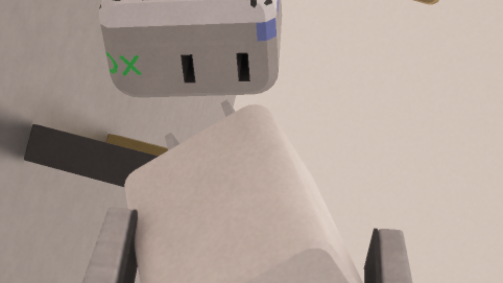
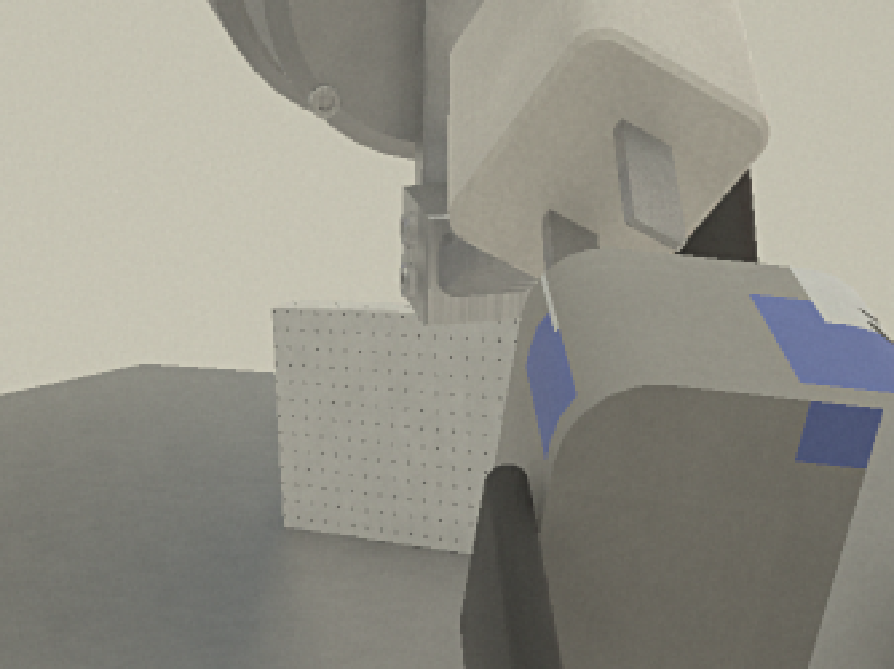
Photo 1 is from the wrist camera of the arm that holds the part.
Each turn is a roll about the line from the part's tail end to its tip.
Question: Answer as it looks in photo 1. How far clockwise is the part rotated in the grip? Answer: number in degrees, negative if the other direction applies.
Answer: -31.4

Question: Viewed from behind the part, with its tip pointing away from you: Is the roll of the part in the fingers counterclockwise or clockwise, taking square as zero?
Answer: Counterclockwise

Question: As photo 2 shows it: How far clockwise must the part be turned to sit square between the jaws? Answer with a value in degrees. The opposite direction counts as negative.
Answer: -31.4
